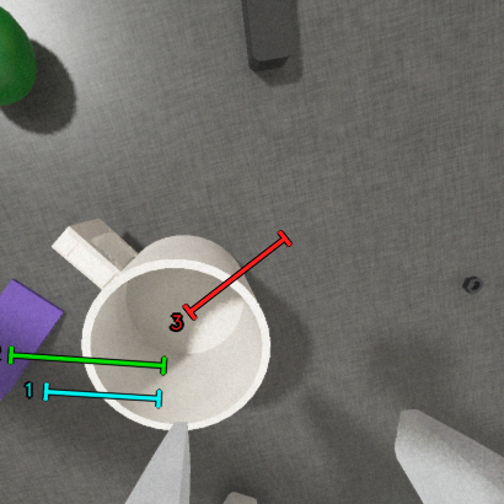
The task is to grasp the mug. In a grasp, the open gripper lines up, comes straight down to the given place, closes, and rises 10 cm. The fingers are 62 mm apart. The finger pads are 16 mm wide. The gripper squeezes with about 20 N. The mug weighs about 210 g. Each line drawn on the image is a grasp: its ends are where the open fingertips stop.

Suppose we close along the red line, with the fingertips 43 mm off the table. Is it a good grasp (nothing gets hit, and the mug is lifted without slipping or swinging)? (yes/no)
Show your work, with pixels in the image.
Open fingertips: [189, 312] and [284, 238]
Way in: clear.
The fingers overlap it by 38 mm from their tips.
Width at the pads: 6 mm
Once gripped, the pads press on it about 10° from head-on.
Weight: about 210 g
Center of mass: [175, 309], 39 mm horizontally from the middle of where it's gripped
The pads can hold that.
Answer: yes
